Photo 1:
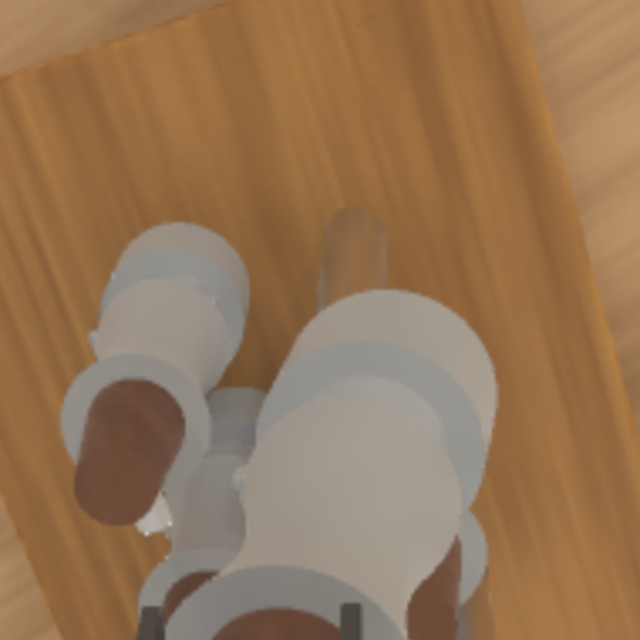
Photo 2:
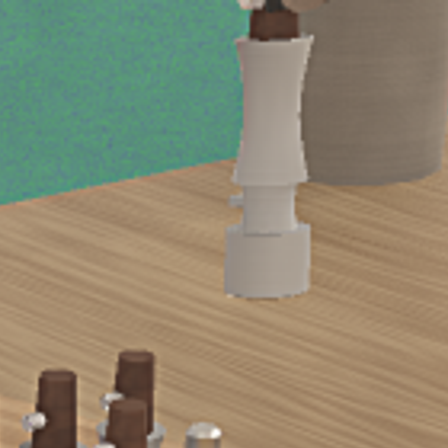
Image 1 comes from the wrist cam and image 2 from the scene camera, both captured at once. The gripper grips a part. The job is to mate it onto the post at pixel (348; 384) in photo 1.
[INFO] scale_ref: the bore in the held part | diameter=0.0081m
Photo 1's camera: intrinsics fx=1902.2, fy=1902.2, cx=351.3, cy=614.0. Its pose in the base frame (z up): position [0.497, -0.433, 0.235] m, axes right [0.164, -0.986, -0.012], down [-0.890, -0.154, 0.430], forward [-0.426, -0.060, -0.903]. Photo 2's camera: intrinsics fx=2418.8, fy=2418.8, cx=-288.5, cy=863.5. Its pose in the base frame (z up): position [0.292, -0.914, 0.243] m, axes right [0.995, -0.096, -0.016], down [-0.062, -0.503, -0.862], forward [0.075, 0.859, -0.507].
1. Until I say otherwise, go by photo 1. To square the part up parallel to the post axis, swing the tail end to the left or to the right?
right
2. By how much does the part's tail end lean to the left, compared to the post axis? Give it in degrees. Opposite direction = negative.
7
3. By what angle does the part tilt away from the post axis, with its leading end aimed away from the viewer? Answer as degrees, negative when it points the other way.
-1
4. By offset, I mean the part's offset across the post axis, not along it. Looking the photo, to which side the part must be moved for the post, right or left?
Left
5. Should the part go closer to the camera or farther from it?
Farther
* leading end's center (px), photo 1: (390, 392)
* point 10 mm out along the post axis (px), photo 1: (346, 420)
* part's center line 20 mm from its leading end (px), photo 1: (355, 489)
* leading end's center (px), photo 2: (266, 291)
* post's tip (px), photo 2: (204, 427)
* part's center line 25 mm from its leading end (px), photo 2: (270, 165)
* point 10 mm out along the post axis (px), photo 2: (208, 381)
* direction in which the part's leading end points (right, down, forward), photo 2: [0.06, 0.91, 0.40]
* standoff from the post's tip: 29.5 mm
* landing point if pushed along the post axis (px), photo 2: (252, 428)
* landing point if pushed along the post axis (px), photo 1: (388, 289)
